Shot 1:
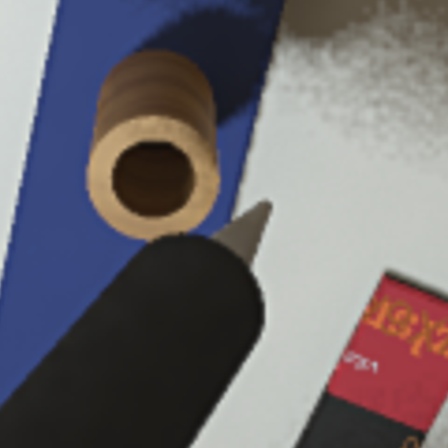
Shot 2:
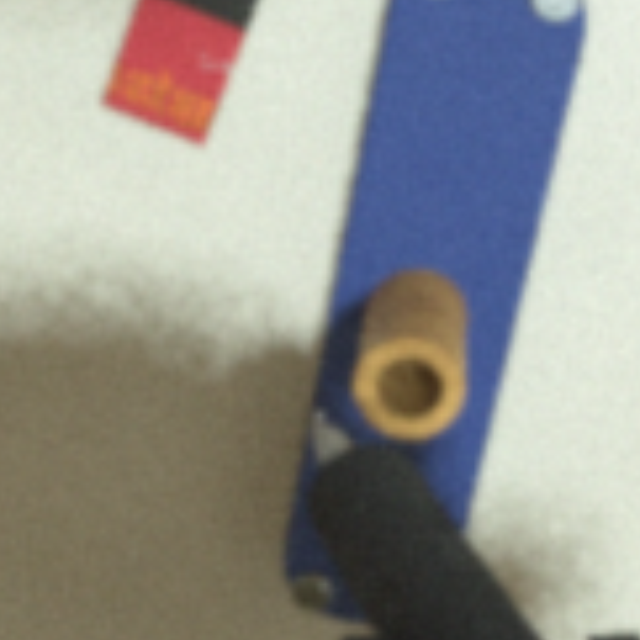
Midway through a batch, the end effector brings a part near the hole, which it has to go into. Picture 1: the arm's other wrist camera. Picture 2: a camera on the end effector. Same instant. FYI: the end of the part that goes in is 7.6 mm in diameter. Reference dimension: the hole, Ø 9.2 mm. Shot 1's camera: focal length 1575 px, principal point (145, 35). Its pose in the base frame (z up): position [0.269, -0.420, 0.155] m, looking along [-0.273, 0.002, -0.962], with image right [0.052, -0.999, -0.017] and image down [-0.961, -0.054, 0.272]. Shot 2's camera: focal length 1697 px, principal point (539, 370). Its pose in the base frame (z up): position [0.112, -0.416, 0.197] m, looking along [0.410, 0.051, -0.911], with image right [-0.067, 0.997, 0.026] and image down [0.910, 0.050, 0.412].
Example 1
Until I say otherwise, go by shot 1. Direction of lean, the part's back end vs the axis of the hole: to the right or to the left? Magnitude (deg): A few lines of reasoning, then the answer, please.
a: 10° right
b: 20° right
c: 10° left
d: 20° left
Tip at (265, 206)
30 mm back along its center line: (165, 339)
If it were straight, that would be at (285, 339)
The difference has a component of 119.7 px to the left
At about 11.72 px/mm, that's 119.7 / 11.72 = 10.2 mm
Its back end leans asin(10.2 / 30) = 20° that way, so its tip points to the right
Final answer: d
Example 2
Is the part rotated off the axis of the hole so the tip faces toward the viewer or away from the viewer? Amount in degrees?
toward, 1°
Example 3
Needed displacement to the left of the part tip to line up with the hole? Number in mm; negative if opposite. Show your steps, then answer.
Tip at (265, 206), hole at (153, 179)
Gap along the axis ≈ 8.8 mm
Pushed straight in, it lands at (260, 176)
Its miss has a component of 107.3 px to the right
Scale that way ≈ 9.22 px/mm
Offset = 107.3 / 9.22 = 11.6 mm
Final answer: 11.6
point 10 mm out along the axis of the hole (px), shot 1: (152, 214)
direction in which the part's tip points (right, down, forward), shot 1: [0.36, -0.28, 0.89]
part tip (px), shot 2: (315, 421)
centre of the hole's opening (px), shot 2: (409, 388)
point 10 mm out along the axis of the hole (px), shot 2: (406, 422)
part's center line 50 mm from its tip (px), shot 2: (438, 611)
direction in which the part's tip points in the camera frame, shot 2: [-0.36, -0.36, 0.86]
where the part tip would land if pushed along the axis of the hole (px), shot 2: (321, 391)
